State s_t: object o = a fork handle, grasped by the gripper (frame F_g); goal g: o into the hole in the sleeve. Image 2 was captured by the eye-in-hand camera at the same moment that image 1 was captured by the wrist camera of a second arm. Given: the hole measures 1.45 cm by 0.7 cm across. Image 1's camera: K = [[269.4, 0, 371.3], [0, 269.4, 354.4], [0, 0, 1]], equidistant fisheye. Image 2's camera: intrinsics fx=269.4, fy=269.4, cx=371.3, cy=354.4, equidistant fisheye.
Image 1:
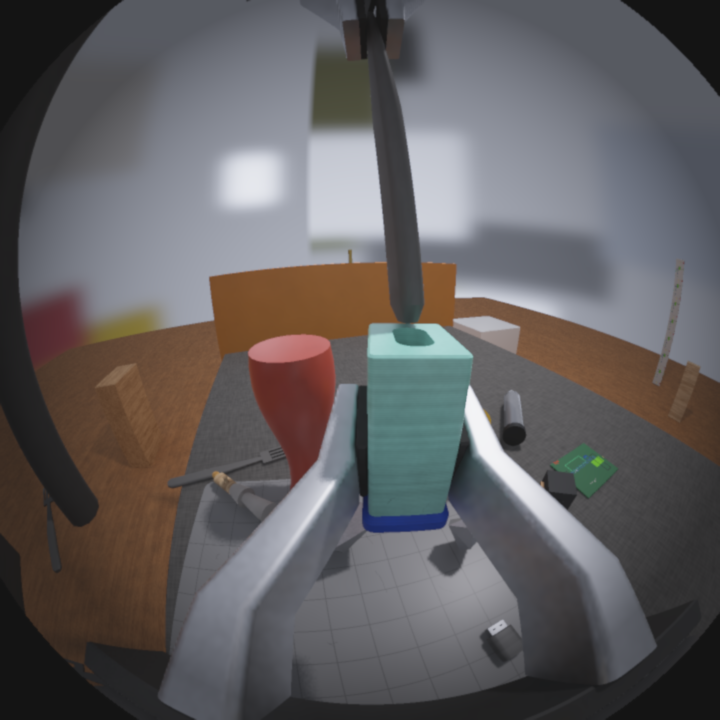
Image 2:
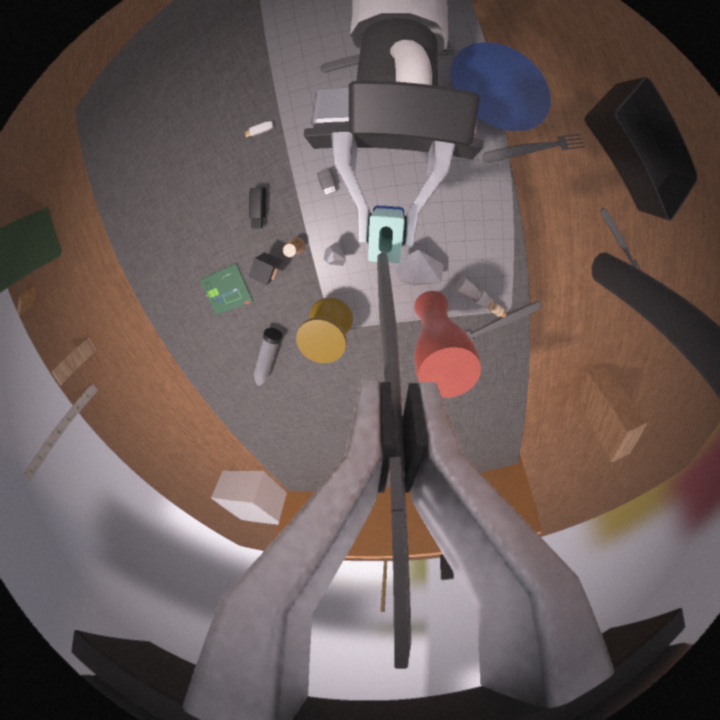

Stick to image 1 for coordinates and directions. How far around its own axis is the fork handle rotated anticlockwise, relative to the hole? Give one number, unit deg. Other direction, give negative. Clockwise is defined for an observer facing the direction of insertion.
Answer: 11

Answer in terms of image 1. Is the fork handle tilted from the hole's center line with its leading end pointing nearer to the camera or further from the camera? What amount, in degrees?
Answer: 4 degrees nearer

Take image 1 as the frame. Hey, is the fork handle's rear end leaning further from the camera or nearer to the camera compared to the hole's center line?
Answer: further

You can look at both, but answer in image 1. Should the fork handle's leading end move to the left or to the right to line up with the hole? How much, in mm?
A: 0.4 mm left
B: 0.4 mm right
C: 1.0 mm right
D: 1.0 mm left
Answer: C

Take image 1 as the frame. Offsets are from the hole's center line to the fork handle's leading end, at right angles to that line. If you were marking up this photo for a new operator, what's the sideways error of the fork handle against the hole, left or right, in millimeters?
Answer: Left, 1.0 mm

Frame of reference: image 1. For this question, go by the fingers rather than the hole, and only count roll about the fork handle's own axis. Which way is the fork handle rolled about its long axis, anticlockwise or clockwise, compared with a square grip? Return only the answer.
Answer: anticlockwise

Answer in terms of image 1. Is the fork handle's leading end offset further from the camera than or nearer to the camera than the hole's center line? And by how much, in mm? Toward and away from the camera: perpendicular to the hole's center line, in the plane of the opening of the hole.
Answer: 11.4 mm further

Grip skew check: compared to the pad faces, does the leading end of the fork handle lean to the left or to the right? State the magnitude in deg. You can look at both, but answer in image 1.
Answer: 1 degree right
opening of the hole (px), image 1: [412, 335]
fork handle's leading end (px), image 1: [407, 321]
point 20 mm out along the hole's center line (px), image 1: [414, 228]
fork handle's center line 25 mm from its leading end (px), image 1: [398, 214]
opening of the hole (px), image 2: [385, 240]
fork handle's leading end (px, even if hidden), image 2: [383, 261]
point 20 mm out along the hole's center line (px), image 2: [384, 250]
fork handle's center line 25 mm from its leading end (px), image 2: [385, 283]
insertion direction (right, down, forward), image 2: [0.08, -0.61, 0.79]
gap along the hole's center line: 0.6 mm
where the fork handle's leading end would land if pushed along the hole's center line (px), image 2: [383, 261]
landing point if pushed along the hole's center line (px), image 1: [407, 323]
